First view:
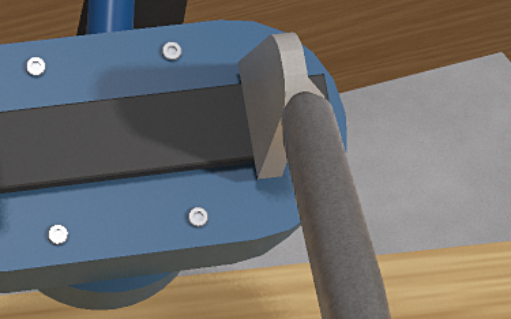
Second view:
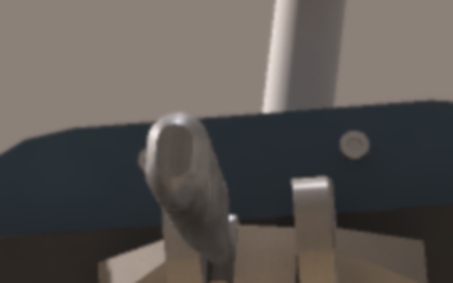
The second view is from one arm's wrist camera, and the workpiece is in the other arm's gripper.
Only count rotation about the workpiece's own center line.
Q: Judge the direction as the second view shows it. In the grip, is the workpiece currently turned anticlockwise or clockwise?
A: Clockwise
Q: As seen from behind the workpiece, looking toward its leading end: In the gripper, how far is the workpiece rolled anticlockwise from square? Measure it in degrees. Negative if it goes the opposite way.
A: +7
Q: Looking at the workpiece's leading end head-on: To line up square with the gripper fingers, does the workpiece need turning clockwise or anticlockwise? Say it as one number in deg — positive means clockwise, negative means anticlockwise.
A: -7
